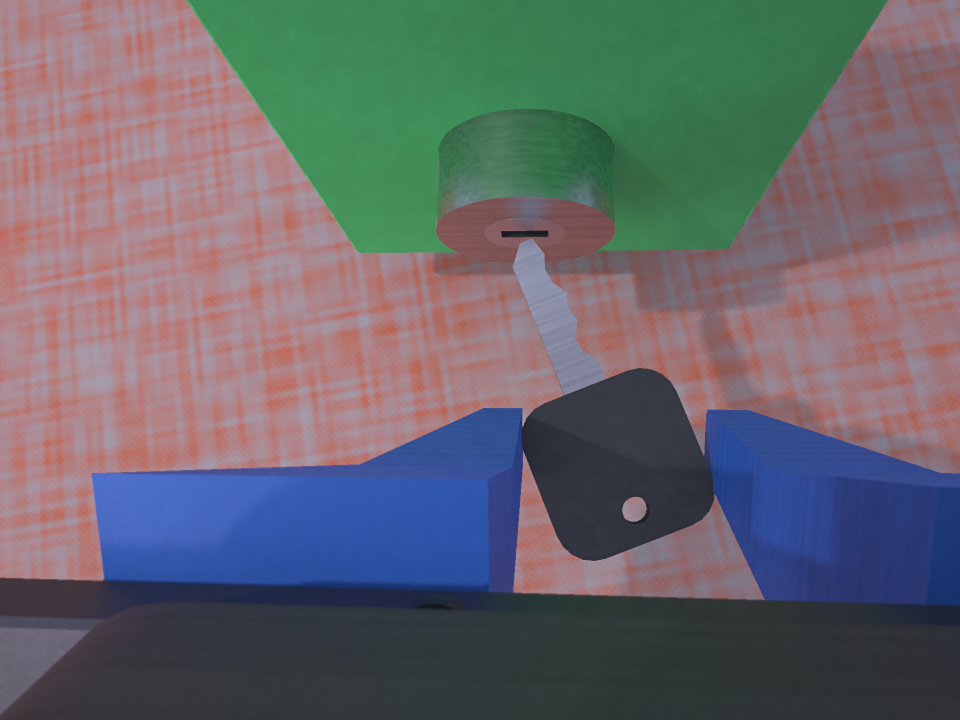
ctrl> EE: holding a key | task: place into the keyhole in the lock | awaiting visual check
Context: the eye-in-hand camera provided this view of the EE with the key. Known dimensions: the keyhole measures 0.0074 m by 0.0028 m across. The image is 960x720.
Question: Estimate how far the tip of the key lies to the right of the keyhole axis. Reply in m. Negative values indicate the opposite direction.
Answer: 0.0002
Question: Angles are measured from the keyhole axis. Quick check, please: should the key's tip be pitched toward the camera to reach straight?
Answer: No
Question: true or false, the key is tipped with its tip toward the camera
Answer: true
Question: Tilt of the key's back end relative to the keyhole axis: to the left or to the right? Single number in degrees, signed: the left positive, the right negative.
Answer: -22
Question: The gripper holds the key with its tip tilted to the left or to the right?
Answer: The tip is tilted to the left.
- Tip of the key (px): (526, 242)
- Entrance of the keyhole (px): (524, 233)
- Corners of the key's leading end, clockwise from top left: (519, 243), (532, 238), (532, 241), (520, 246)
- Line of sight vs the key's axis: 77°
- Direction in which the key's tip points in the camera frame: [-0.36, -0.93, 0.10]
